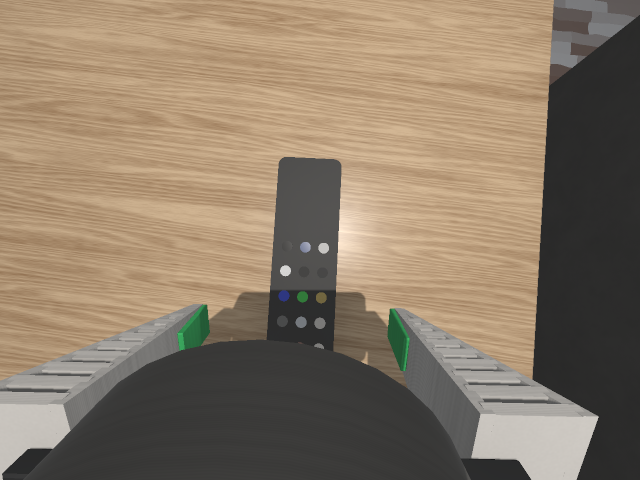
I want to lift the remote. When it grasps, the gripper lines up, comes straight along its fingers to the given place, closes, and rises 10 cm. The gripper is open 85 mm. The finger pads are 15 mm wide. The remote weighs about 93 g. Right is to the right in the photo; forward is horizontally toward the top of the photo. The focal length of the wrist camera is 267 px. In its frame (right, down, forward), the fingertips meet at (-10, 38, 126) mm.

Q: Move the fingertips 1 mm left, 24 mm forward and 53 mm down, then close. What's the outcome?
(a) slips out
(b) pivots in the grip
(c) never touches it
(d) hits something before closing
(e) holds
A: e

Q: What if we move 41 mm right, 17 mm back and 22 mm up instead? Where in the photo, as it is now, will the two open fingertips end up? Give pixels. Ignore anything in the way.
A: (289, 374) and (510, 379)

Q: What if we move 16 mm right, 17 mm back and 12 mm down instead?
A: (249, 348) and (415, 352)

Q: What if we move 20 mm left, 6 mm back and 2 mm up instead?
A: (163, 331) and (345, 335)

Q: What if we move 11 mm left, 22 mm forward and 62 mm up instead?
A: (65, 279) and (402, 286)

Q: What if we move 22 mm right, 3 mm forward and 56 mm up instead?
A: (204, 349) and (523, 356)

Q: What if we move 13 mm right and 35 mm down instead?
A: (255, 306) and (395, 309)

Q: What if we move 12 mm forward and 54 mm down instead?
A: (242, 284) and (367, 286)

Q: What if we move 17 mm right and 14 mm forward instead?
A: (246, 289) and (424, 293)
